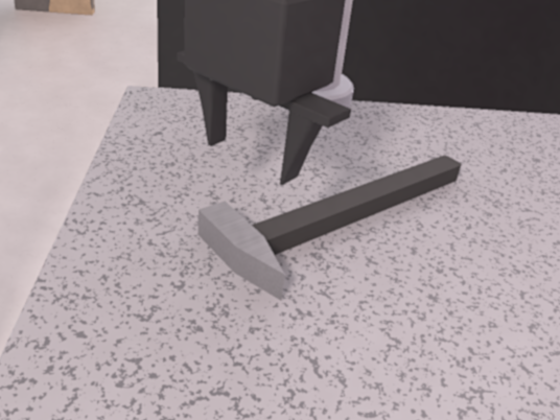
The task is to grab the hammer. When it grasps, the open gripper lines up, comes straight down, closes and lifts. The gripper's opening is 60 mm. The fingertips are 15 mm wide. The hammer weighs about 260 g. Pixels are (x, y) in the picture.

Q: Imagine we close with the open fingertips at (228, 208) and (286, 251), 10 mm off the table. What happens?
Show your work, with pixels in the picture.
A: Way in: clear.
The fingers overlap it by 11 mm from their tips.
Width at the pads: 46 mm
Once gripped, the pads press on it about 5° from head-on.
Weight: about 260 g
Center of mass: (258, 236), 6 mm horizontally from the middle of where it's gripped
The pads can hold that.
Answer: It's held firmly, and lifts cleanly.
